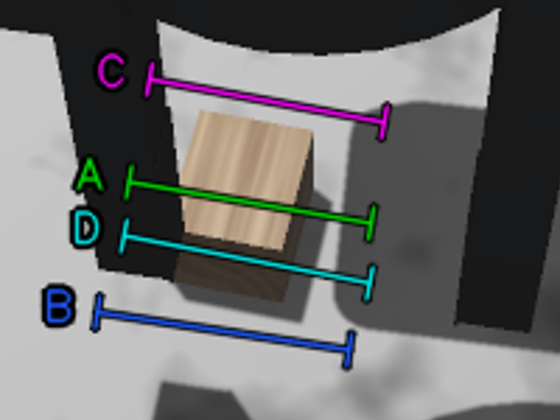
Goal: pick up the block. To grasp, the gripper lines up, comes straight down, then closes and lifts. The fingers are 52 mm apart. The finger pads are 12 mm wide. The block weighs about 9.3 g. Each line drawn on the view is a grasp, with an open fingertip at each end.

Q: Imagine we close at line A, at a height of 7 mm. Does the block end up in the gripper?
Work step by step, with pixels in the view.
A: Open fingertips: (129, 182) and (371, 223)
Way in: clear.
The fingers overlap it by 15 mm from their tips.
Width at the pads: 23 mm
Once gripped, the pads press on it head-on.
Weight: about 9.3 g
Center of mass: (241, 206), 3 mm horizontally from the middle of where it's gripped
The pads can hold that.
Answer: Yes
